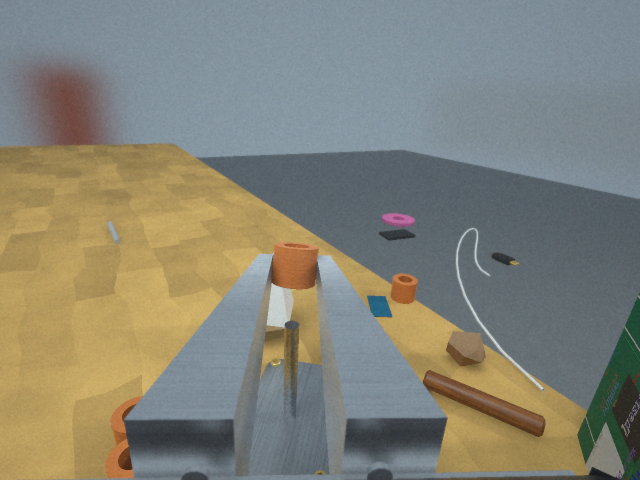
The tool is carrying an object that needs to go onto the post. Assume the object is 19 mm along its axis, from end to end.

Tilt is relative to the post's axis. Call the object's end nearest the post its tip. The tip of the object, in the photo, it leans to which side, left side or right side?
left
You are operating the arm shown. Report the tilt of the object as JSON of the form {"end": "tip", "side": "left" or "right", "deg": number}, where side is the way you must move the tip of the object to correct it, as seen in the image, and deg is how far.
{"end": "tip", "side": "right", "deg": 4}
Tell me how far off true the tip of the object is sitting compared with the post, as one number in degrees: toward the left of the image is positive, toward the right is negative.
4°
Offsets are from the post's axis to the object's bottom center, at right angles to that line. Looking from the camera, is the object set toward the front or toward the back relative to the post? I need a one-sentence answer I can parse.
It is set toward the back.
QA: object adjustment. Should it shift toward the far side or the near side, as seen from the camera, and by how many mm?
Near side, 10.9 mm
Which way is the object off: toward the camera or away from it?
Away from the camera, 10.9 mm.
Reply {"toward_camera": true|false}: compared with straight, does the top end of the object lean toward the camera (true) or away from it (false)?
{"toward_camera": false}
